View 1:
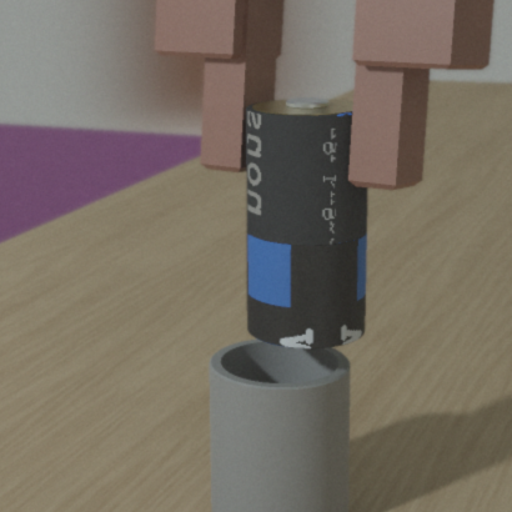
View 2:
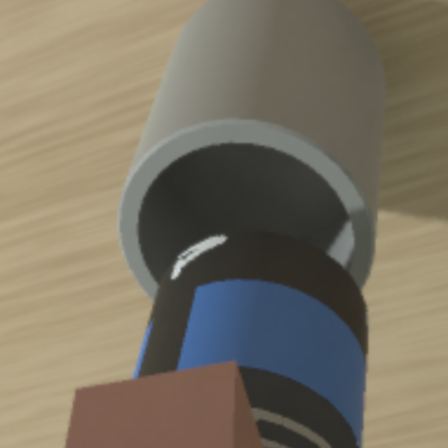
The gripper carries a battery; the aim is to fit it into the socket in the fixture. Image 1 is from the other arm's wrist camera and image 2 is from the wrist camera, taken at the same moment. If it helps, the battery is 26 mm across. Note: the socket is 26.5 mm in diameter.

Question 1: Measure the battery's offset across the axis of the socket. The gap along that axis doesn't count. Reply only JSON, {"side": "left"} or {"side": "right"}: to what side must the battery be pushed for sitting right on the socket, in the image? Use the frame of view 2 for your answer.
{"side": "left"}

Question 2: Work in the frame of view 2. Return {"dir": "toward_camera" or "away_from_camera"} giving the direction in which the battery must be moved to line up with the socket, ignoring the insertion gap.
{"dir": "toward_camera"}
